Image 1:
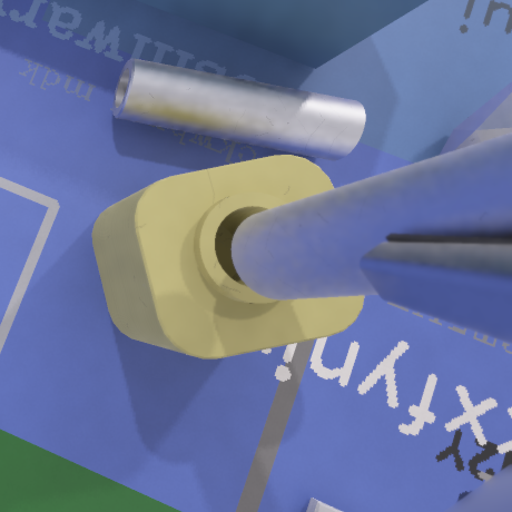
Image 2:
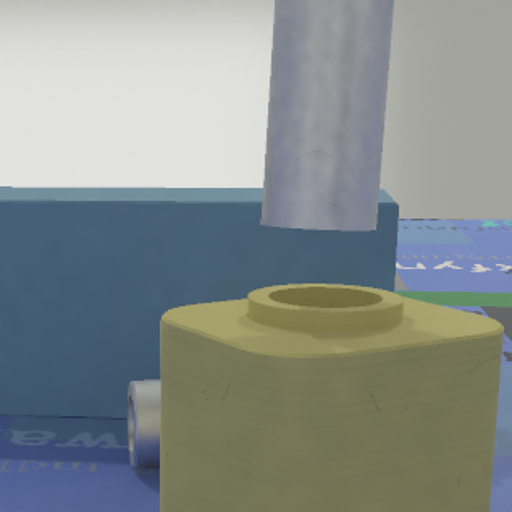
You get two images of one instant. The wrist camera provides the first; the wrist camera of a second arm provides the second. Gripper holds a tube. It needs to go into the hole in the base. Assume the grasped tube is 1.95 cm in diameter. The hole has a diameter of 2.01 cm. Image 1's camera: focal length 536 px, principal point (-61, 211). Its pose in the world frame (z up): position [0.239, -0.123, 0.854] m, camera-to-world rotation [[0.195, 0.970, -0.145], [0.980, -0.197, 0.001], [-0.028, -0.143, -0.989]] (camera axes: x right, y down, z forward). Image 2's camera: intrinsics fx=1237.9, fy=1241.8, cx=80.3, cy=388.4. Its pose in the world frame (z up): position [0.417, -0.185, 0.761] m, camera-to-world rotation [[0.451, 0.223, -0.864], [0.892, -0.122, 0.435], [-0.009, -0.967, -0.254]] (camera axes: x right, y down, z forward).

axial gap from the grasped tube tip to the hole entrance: 13 mm
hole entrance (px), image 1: (256, 246)

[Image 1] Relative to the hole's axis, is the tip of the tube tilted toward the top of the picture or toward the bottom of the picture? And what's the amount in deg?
3° down
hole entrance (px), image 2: (325, 296)
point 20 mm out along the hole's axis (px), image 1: (310, 239)
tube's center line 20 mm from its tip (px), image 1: (345, 241)
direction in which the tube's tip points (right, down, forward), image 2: [-0.04, 0.98, 0.18]
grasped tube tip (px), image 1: (275, 254)

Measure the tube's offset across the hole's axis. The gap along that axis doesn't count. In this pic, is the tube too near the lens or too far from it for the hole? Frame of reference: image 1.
Too near

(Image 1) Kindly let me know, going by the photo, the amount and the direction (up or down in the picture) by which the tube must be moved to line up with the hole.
Up, 2 mm

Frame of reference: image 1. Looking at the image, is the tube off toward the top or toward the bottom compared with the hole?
It's off toward the bottom of the image.
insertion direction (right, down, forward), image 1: [0.03, 0.14, 0.99]
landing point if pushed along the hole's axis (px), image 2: (315, 300)
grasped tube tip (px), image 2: (318, 226)
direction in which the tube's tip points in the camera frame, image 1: [-0.03, 0.20, 0.98]
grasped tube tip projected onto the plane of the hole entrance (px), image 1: (243, 258)
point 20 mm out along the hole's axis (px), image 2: (329, 182)

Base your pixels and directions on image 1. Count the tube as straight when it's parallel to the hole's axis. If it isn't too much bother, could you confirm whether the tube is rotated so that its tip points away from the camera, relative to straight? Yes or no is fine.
No

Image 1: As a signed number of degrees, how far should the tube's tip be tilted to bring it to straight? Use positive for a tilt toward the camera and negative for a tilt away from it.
-4°
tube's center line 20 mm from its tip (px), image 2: (326, 107)

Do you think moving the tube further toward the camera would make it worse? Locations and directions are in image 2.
Yes

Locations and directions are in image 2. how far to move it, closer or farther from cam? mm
farther, 4 mm

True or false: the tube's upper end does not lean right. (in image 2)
false

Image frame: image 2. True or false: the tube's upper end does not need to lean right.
true
